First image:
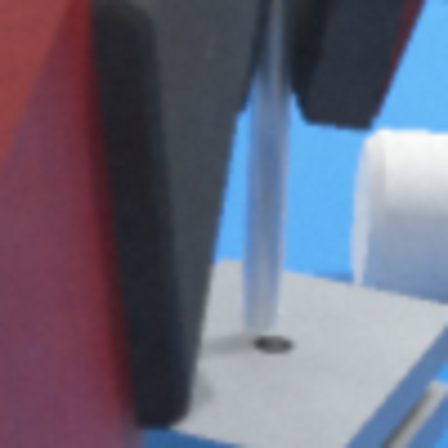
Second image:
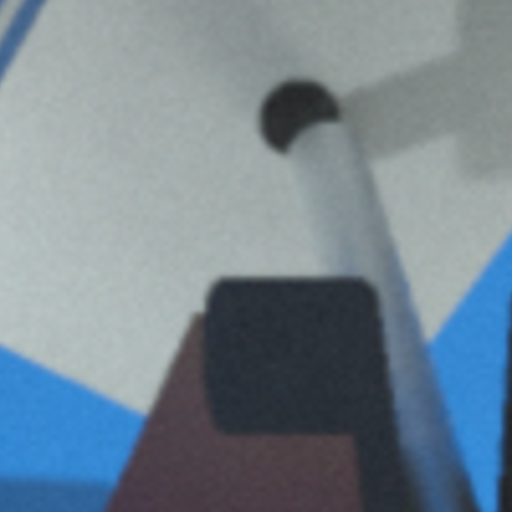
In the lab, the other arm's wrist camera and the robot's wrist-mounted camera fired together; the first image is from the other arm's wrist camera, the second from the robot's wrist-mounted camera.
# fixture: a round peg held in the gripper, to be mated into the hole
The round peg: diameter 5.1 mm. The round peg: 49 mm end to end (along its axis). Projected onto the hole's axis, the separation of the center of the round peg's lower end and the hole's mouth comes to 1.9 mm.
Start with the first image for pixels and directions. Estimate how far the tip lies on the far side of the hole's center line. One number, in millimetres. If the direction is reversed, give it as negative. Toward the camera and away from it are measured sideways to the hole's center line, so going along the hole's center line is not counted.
+1.5

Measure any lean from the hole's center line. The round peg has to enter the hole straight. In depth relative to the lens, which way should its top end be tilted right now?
Toward the lens

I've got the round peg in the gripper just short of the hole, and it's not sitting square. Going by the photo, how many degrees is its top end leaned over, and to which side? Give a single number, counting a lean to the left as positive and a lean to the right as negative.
2°

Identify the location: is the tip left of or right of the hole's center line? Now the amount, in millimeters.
1.9 mm left

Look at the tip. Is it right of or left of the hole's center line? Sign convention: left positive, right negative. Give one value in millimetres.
+1.9

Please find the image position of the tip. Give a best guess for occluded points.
(260, 324)

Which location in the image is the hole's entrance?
(273, 344)

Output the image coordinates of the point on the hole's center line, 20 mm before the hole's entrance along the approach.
(286, 193)

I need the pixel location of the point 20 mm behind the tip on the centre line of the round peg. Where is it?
(267, 167)

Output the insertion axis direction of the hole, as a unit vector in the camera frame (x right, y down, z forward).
[-0.11, 0.96, 0.25]

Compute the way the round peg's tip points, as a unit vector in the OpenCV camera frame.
[-0.06, 0.99, 0.15]

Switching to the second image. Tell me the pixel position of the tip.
(326, 158)

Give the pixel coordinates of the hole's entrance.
(299, 118)

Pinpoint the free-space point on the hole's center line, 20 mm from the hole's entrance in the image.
(348, 264)

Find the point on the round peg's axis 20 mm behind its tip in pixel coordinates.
(381, 344)

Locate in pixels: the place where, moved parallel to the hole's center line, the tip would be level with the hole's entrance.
(322, 145)

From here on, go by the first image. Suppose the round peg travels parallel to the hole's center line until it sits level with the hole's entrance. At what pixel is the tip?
(258, 338)
